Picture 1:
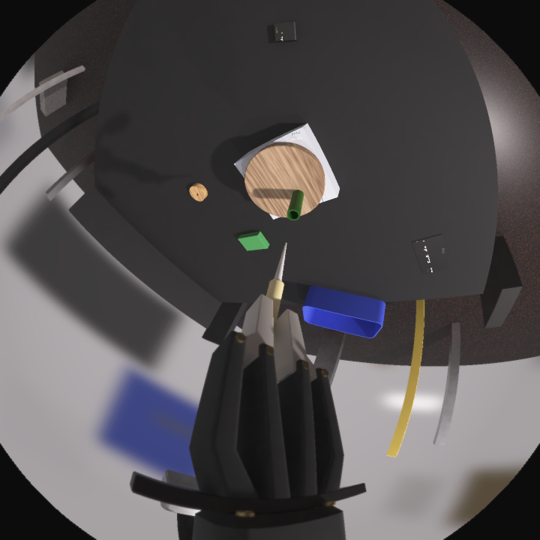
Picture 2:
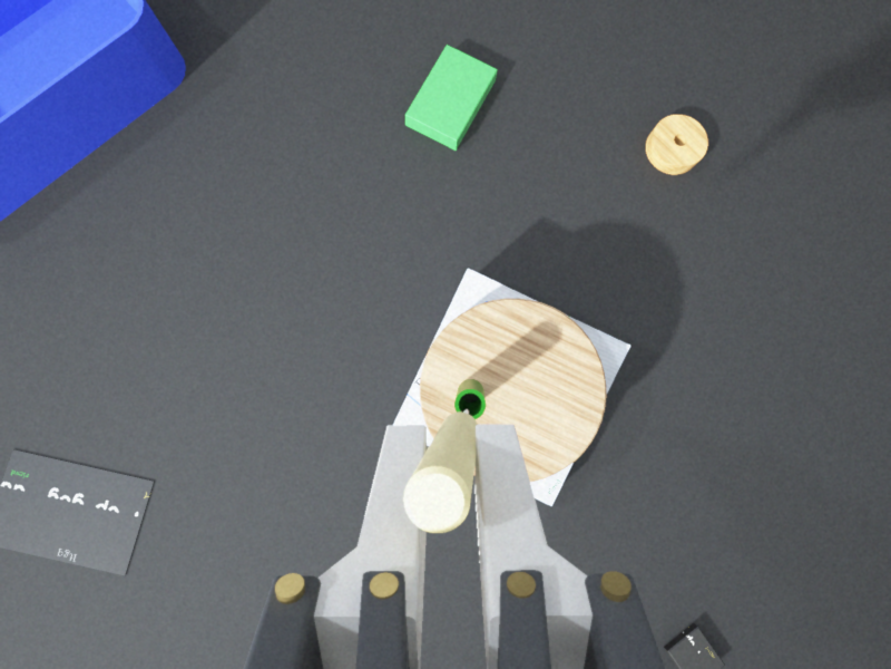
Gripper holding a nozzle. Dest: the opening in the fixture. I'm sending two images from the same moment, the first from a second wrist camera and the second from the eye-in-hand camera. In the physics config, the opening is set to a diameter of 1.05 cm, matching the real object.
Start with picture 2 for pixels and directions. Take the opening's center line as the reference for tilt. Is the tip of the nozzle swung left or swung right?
It's swung right.
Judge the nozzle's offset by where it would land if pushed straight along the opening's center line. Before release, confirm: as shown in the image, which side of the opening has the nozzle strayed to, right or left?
Left
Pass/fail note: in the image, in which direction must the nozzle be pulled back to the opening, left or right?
Right
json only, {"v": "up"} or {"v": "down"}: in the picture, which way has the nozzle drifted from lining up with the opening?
{"v": "up"}
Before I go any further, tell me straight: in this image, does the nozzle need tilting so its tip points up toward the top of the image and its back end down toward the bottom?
Yes
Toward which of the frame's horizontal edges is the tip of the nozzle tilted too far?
Toward the bottom edge
